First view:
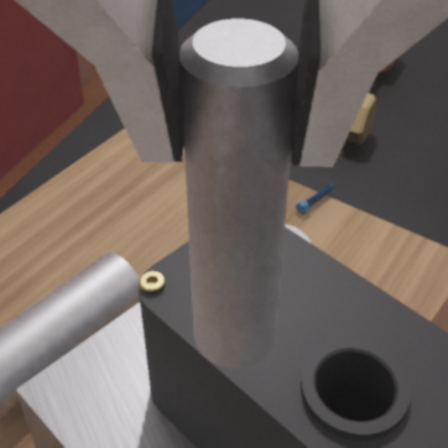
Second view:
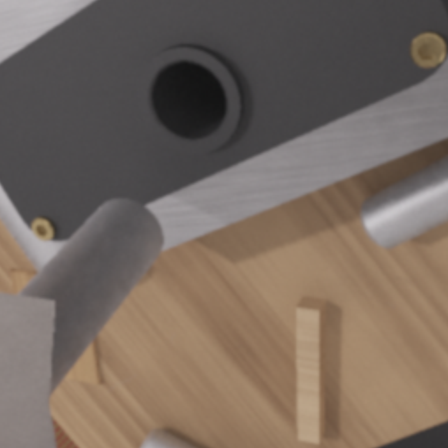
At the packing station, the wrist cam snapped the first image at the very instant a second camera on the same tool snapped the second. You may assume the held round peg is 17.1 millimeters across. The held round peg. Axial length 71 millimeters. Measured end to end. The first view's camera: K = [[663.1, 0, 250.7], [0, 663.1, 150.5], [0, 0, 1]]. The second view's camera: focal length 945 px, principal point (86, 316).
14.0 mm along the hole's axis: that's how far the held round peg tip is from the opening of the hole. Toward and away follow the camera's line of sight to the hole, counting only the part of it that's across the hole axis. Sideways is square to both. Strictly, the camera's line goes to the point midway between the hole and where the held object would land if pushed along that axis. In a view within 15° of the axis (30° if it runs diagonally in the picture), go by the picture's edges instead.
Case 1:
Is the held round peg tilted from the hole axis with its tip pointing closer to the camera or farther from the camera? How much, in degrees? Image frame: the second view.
farther, 1°
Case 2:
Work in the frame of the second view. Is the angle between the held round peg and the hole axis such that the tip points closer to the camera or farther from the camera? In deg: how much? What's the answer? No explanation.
farther, 1°
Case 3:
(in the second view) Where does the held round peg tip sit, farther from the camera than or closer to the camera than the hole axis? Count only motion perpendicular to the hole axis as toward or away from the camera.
farther
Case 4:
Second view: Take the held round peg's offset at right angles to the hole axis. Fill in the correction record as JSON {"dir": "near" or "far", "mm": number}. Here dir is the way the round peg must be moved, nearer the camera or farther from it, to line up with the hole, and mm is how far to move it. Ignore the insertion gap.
{"dir": "near", "mm": 24.3}
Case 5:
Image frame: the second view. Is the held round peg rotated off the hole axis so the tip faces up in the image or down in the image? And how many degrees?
up, 2°
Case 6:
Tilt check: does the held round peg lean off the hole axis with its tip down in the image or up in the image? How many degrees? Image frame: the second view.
up, 2°
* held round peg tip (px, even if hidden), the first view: (235, 337)
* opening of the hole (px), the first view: (355, 383)
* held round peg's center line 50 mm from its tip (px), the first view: (237, 154)
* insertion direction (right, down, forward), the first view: [-0.02, 0.80, 0.60]
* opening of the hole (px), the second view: (187, 102)
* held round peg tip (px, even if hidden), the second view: (131, 229)
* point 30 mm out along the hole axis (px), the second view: (128, 154)
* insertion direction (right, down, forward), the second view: [0.46, -0.51, 0.73]
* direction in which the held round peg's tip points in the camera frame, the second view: [0.42, -0.52, 0.74]
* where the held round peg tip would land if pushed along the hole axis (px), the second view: (156, 203)
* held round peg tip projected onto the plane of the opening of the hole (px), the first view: (234, 377)
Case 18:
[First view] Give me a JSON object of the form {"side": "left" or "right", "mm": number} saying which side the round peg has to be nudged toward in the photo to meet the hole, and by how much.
{"side": "right", "mm": 26.7}
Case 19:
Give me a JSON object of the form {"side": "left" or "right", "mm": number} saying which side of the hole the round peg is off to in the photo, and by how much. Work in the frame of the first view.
{"side": "left", "mm": 26.7}
